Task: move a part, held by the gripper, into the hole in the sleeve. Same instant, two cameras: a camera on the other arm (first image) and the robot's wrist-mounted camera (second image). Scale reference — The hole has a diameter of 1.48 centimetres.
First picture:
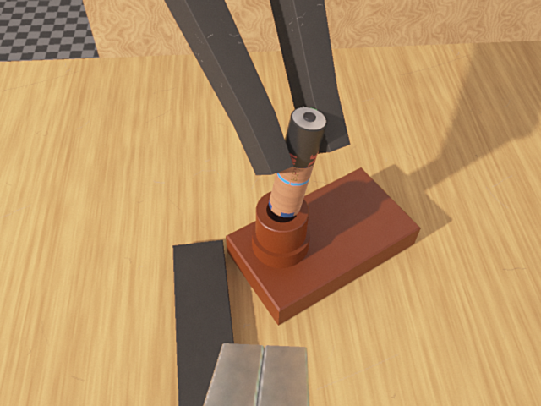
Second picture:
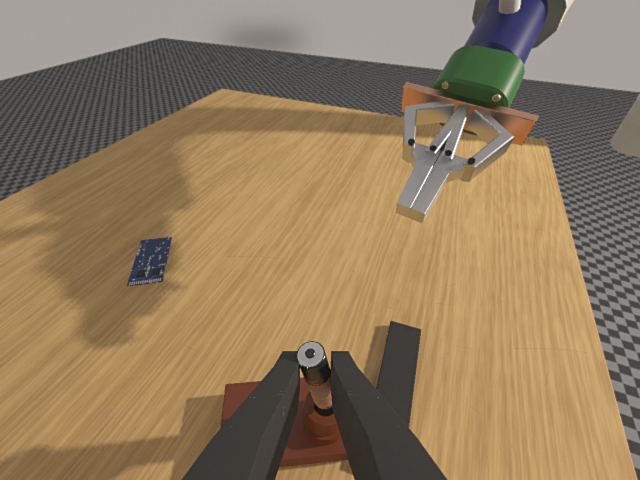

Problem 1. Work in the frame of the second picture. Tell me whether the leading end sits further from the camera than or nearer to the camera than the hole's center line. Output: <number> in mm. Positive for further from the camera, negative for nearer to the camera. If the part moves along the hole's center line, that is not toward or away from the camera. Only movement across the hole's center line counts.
1.7
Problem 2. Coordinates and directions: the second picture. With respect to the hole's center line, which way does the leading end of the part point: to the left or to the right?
Right
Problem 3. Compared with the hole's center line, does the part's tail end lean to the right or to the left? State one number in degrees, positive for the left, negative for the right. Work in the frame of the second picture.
9.8
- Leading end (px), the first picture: (284, 205)
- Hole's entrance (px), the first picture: (282, 209)
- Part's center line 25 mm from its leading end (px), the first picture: (295, 165)
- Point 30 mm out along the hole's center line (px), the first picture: (284, 166)
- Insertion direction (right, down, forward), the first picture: [-0.03, 0.61, 0.79]
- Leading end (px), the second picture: (325, 396)
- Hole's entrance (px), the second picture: (325, 403)
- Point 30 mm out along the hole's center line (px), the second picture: (326, 380)
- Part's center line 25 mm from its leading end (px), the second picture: (318, 377)
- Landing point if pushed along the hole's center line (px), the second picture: (325, 400)
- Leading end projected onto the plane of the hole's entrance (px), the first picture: (284, 212)
